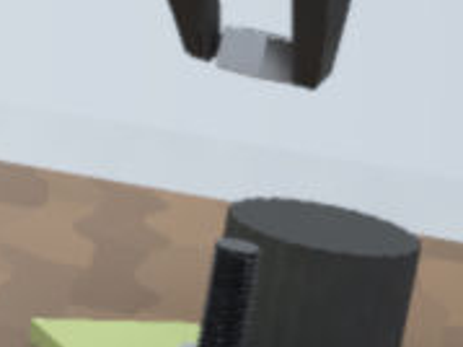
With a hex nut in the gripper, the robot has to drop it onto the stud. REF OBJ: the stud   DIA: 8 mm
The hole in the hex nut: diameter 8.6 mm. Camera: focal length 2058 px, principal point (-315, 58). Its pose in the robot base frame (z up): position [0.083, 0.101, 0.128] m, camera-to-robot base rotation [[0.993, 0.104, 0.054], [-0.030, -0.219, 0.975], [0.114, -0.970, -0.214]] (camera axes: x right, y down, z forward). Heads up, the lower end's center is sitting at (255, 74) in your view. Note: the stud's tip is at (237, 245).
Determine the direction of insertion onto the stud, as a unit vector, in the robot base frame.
[0.00, 0.00, -1.00]

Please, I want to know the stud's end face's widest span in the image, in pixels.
46

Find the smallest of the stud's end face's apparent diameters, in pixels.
12

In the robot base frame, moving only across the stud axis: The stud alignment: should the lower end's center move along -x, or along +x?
+x

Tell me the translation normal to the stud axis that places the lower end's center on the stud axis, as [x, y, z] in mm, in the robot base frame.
[8.3, 18.0, 0.0]

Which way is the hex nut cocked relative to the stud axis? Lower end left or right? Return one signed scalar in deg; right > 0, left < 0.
-4

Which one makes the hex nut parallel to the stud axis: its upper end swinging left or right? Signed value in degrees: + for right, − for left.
-4

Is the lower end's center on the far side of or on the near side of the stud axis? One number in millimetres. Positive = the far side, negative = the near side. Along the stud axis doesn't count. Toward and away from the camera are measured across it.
-19.8

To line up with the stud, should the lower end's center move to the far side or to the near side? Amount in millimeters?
19.8 mm to the far side

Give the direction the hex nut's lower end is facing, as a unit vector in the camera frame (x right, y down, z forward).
[-0.20, 0.97, 0.13]

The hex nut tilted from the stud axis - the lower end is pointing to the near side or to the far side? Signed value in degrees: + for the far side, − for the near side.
-6

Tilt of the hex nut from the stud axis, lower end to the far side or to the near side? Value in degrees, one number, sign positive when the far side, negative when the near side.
-6

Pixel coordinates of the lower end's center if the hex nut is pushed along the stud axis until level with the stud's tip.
(219, 274)

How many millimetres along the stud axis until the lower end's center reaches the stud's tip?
33.5 mm

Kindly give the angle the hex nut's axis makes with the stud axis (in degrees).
7
